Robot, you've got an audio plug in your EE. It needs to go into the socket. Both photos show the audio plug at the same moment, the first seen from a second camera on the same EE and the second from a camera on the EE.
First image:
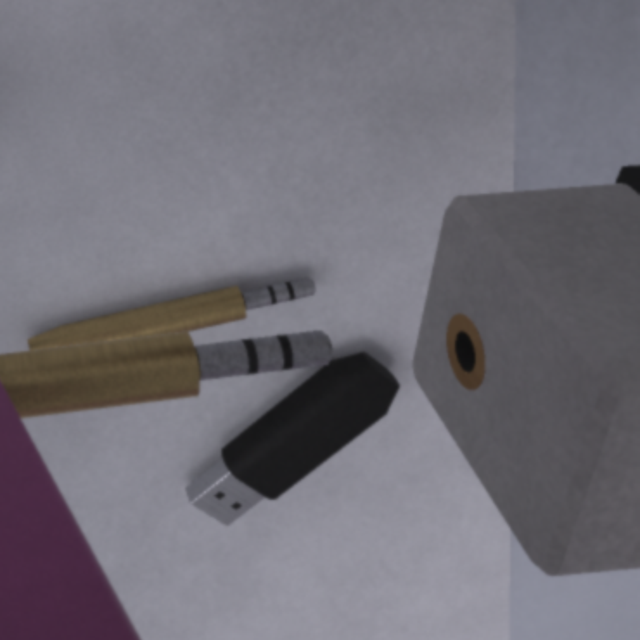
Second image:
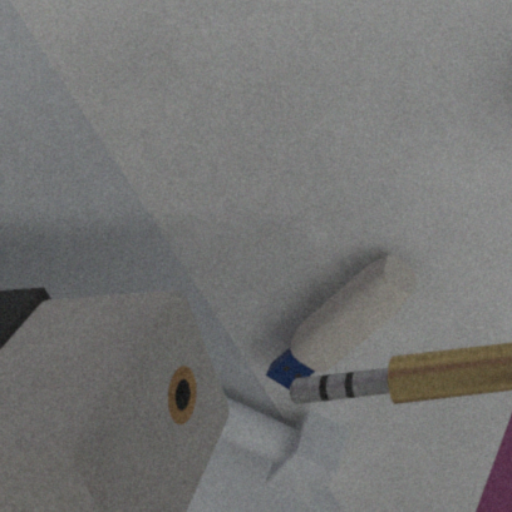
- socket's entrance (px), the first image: (465, 351)
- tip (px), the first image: (328, 346)
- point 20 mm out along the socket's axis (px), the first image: (272, 367)
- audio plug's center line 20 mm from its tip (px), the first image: (132, 371)
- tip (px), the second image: (293, 391)
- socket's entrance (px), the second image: (182, 394)
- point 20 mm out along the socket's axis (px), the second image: (332, 382)
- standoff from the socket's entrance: 14.2 mm
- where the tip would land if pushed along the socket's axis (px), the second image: (187, 400)
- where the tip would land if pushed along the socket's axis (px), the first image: (465, 335)

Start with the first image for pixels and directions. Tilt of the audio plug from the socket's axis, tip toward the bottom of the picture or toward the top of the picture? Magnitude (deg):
up, 2.3 deg

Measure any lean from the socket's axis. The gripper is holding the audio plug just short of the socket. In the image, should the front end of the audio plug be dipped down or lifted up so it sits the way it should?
down

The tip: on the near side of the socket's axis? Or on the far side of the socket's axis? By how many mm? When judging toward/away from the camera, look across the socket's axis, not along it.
near side, 0.7 mm

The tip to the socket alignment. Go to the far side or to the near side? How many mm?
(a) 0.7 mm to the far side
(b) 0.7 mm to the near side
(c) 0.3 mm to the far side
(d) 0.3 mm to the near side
a

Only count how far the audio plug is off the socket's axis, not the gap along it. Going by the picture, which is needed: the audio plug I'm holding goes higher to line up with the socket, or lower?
lower

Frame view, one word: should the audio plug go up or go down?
down

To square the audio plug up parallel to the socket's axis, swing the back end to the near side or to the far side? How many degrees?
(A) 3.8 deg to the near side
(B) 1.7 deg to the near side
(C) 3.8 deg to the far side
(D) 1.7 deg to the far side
B

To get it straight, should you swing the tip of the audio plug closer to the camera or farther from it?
farther

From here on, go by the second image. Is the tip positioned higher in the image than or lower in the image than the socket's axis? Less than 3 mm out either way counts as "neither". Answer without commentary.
neither

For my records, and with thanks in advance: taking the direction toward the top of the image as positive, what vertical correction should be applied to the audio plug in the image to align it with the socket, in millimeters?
+0.8 mm
